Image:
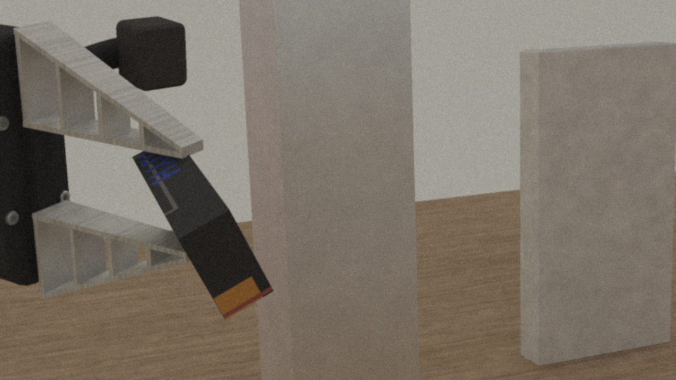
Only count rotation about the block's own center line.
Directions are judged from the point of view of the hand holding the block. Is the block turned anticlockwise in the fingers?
no
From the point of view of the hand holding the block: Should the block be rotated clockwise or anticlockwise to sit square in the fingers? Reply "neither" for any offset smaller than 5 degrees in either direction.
anticlockwise
